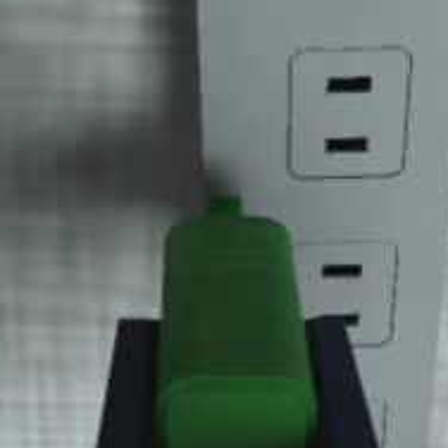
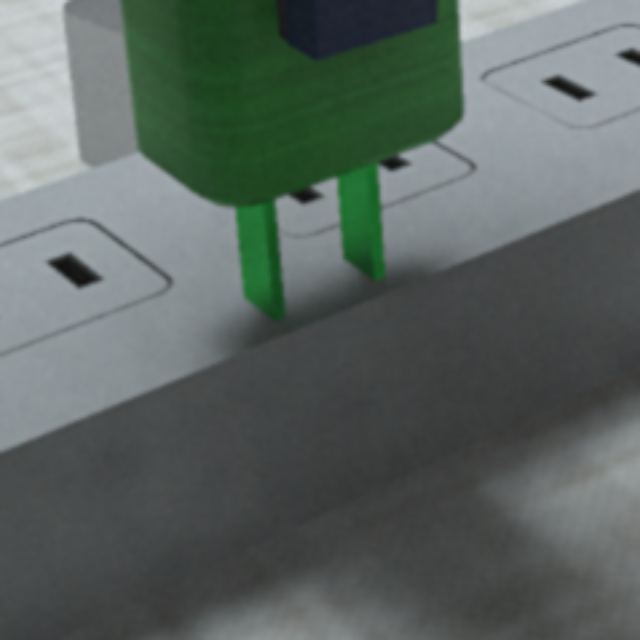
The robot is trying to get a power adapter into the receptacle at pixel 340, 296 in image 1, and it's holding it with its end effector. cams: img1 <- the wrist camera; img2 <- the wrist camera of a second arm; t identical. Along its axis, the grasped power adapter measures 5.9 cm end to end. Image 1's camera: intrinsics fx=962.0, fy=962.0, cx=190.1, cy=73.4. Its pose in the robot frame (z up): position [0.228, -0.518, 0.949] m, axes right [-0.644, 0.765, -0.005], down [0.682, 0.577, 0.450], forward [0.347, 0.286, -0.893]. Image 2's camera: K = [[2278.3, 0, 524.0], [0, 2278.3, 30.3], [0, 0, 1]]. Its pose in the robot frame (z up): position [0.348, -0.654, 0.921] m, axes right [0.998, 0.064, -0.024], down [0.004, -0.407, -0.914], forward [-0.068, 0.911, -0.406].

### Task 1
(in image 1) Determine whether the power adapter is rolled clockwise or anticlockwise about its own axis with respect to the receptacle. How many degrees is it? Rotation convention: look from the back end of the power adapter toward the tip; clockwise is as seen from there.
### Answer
1.5° clockwise
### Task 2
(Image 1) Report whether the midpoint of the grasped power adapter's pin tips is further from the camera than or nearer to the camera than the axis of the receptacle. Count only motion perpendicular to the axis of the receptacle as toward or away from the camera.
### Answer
Nearer
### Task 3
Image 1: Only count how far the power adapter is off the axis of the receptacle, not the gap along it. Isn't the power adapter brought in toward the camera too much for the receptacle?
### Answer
Yes
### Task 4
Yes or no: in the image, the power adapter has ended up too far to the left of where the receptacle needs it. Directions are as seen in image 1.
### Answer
Yes
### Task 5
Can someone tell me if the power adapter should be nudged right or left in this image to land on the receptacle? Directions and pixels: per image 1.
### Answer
It should be nudged right.
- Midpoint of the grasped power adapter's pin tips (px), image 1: [224, 226]
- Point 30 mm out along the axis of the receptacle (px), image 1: [363, 407]
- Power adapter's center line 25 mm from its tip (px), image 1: [228, 311]
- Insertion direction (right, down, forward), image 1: [0.00, -0.45, 0.89]
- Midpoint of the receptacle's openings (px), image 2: [339, 172]
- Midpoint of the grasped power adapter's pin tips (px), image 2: [315, 290]
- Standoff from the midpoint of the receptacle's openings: 1.4 mm
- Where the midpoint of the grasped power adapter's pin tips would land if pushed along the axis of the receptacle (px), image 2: [316, 301]
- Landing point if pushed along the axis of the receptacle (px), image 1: [224, 222]
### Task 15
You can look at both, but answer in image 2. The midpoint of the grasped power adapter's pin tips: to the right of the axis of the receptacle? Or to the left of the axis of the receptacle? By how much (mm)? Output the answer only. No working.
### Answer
3.7 mm left
